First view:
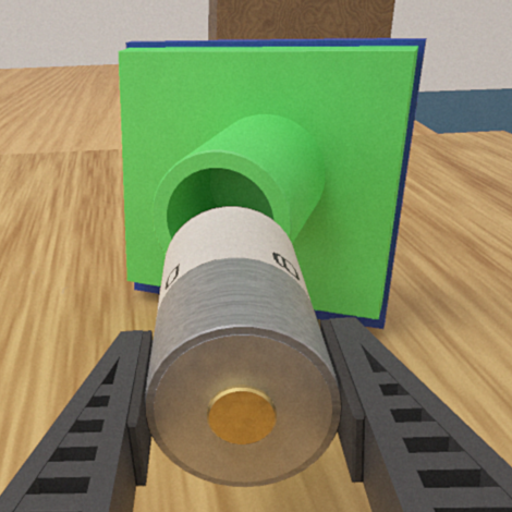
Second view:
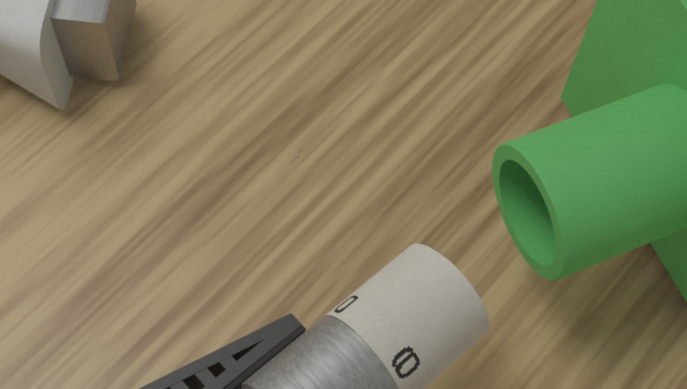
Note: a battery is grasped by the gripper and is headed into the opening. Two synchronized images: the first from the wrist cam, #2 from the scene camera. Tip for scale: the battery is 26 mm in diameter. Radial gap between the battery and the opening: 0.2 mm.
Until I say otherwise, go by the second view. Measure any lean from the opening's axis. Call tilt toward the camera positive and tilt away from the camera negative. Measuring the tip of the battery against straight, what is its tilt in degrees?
-7°
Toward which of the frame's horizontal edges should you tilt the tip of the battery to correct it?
Toward the bottom edge
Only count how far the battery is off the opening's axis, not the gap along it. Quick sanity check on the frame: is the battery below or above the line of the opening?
Below
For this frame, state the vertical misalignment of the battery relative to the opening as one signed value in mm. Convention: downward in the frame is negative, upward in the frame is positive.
-9.7 mm
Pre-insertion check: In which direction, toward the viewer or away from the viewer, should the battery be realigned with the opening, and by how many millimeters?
Away from the viewer, 3.2 mm
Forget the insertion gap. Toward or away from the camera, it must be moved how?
Away from the camera
